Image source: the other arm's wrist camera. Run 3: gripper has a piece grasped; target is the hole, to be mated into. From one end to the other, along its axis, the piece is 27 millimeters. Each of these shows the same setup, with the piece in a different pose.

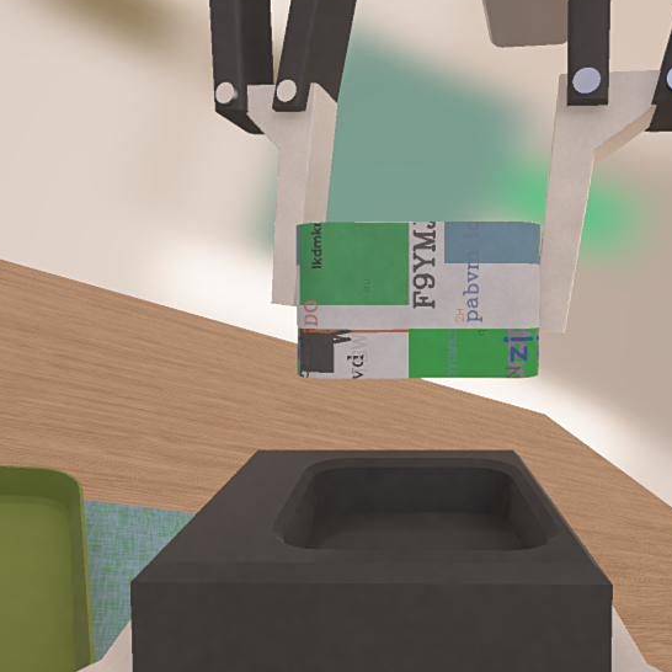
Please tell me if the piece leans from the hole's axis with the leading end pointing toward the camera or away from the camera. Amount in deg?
0.0 deg
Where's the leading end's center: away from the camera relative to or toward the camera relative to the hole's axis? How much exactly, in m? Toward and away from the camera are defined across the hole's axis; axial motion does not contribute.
0.0001 m away
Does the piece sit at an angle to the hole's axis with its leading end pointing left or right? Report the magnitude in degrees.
0.0 deg
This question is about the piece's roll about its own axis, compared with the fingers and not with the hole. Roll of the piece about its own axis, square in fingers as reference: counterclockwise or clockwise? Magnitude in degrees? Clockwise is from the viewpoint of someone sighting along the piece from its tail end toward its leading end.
17.3 deg counterclockwise
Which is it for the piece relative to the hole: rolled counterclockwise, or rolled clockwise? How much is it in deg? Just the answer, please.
0.0 deg
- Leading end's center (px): (415, 363)
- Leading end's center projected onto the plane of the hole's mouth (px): (415, 493)

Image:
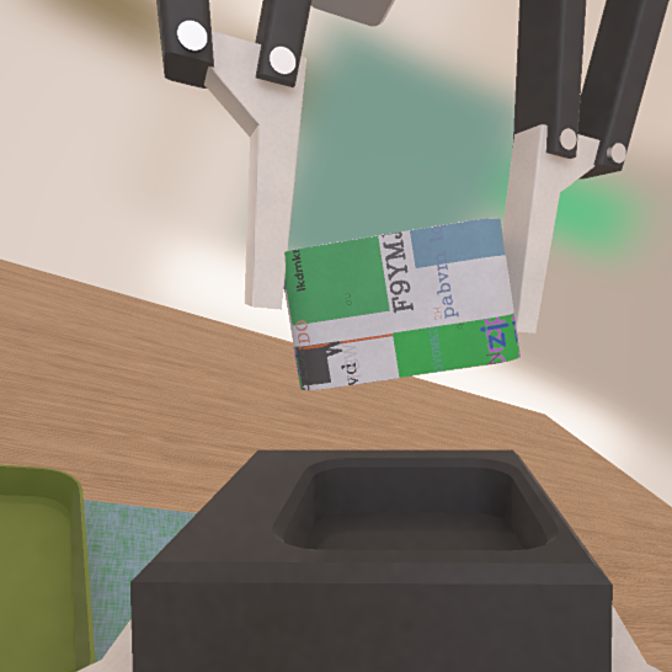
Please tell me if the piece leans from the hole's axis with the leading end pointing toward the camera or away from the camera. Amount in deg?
0.1 deg toward
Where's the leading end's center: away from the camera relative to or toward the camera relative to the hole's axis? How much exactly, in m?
0.0080 m away
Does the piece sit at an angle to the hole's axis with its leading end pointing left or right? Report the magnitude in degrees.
8.7 deg right
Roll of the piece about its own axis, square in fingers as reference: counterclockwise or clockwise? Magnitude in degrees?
27.3 deg clockwise
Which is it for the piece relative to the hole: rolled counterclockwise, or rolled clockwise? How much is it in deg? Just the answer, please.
2.4 deg clockwise
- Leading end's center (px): (411, 362)
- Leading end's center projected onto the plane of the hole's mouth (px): (411, 481)

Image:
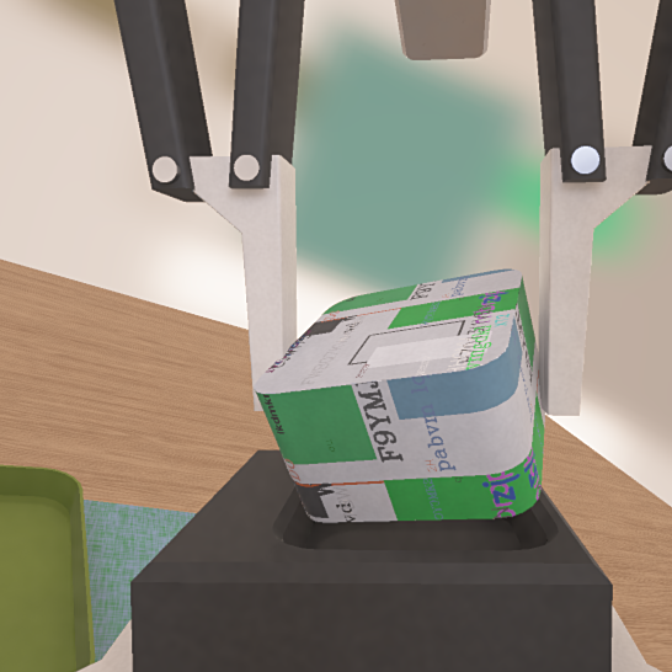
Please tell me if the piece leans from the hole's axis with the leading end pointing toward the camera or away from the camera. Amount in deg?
18.6 deg away
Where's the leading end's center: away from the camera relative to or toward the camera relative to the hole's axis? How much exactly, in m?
0.0053 m toward
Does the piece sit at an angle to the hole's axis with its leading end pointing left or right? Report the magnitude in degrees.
14.8 deg right
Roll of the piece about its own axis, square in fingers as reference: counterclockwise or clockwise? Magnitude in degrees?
11.5 deg clockwise
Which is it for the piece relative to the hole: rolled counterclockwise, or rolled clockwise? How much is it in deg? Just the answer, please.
17.7 deg clockwise
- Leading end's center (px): (434, 442)
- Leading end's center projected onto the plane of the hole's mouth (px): (433, 503)

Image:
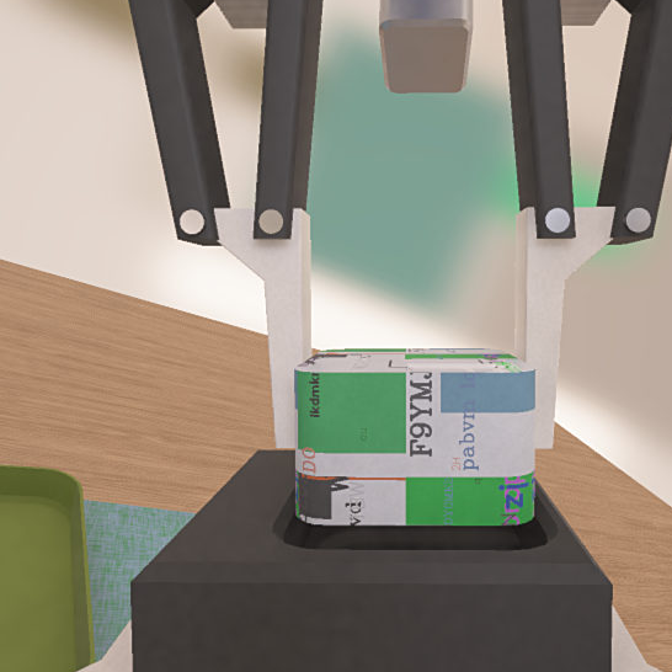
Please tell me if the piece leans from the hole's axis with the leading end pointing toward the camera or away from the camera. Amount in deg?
0.0 deg
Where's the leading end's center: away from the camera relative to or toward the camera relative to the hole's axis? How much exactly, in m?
0.0000 m
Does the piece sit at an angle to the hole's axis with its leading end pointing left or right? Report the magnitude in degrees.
0.0 deg
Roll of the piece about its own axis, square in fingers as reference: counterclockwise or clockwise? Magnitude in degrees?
0.0 deg
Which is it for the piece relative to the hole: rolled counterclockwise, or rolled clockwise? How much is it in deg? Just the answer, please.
0.0 deg
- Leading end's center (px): (413, 482)
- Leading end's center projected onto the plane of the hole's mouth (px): (413, 493)

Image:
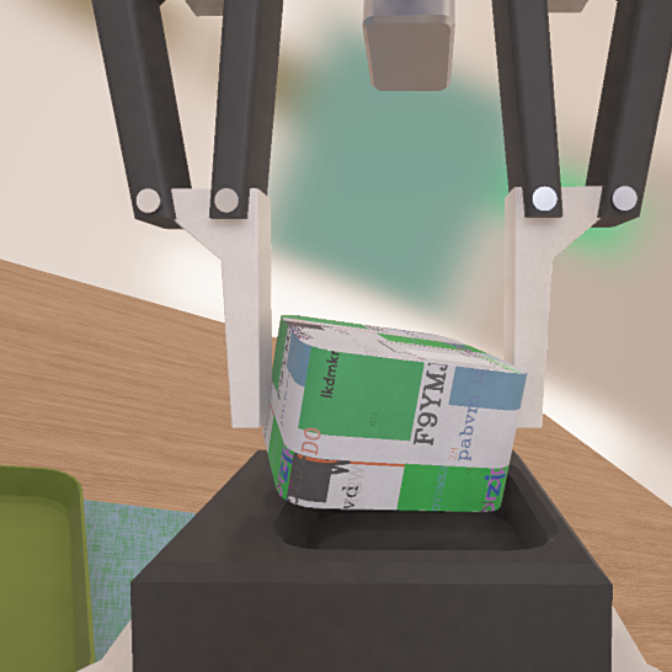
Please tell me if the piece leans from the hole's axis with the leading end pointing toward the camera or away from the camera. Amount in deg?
3.0 deg away
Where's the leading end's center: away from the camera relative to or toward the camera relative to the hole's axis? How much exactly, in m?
0.0006 m away
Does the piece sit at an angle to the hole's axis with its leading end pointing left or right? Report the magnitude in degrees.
10.2 deg left
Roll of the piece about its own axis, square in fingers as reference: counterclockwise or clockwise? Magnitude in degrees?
19.2 deg counterclockwise
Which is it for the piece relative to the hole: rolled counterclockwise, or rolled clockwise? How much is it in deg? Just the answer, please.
19.5 deg counterclockwise
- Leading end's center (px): (372, 462)
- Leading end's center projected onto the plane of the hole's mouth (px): (372, 492)

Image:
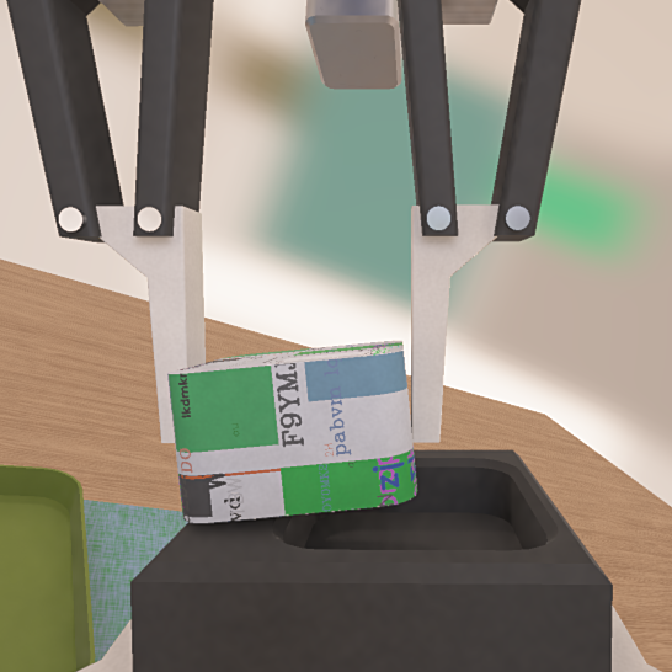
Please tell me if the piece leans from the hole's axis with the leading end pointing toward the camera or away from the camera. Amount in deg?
1.8 deg toward
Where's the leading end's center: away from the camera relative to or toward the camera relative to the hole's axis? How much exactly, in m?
0.0029 m away
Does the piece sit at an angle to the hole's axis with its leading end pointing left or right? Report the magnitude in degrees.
5.3 deg right
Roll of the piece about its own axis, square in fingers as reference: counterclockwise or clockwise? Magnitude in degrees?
0.1 deg clockwise
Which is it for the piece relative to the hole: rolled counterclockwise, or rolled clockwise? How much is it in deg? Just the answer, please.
0.6 deg counterclockwise
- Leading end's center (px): (314, 477)
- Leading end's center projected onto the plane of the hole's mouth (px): (314, 491)

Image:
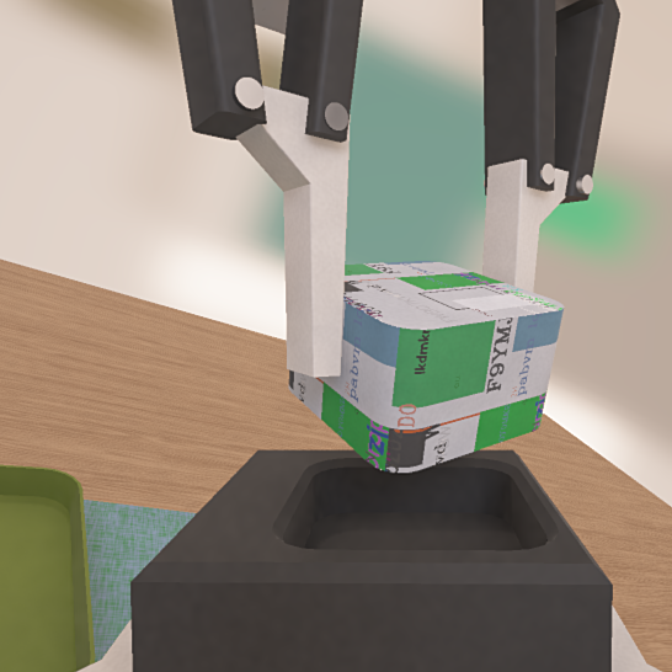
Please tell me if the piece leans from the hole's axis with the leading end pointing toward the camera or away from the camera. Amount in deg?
15.3 deg away
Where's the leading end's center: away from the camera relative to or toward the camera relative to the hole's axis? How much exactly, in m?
0.0064 m away
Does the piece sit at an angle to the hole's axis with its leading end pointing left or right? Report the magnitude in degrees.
6.2 deg left
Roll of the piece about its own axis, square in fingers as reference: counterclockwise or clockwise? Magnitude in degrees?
1.2 deg counterclockwise
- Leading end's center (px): (411, 402)
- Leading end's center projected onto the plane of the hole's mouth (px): (411, 483)

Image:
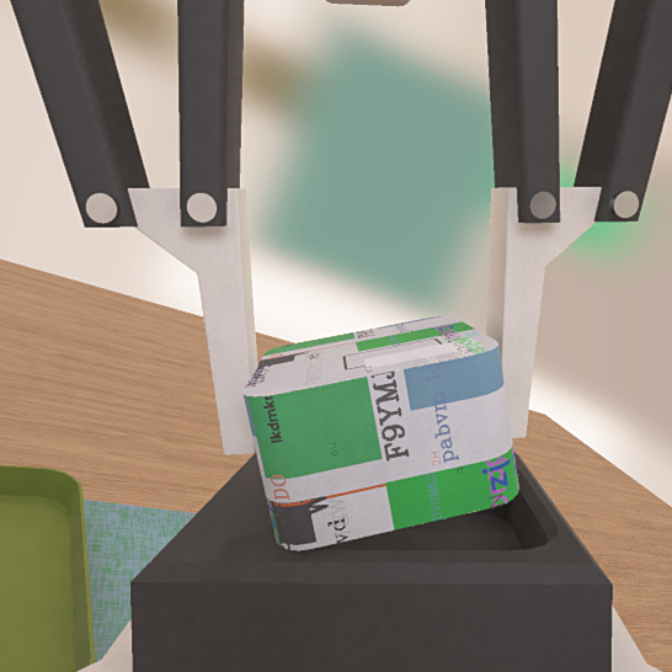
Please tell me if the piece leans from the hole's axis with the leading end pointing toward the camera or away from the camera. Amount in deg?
7.0 deg away
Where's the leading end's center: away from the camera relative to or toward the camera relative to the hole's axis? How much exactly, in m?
0.0041 m toward
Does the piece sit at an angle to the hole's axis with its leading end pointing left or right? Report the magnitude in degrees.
9.5 deg right
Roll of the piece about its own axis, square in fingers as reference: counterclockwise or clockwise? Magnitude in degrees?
0.5 deg counterclockwise
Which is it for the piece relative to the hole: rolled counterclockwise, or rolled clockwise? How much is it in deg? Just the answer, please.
7.7 deg counterclockwise
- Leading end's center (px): (389, 473)
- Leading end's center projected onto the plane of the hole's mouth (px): (389, 500)
